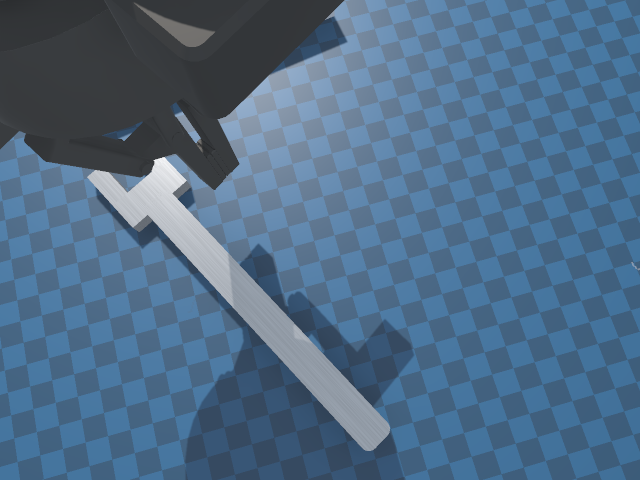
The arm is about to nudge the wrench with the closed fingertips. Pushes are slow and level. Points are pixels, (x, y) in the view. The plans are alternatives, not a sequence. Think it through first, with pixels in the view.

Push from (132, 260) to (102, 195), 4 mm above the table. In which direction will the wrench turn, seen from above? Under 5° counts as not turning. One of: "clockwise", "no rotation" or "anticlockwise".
Center of mass: (228, 277)
Looking along the push, its line passes 37 mm left of the center of mass.
The fingertip meets that side 75° from head-on, so it slides along it, and the force ends up near the center of mass.
Answer: no rotation

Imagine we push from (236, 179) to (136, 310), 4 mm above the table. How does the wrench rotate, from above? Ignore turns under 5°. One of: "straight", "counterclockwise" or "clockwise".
Center of mass: (228, 277)
Looking along the push, its line passes 27 mm right of the center of mass.
Pushing on the right turns it counterclockwise.
Answer: counterclockwise

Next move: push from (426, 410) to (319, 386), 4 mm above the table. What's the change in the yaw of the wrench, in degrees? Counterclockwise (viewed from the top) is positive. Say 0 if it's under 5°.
Center of mass: (228, 277)
Looking along the push, its line passes 41 mm left of the center of mass.
Pushing on the left turns it clockwise.
Answer: -10
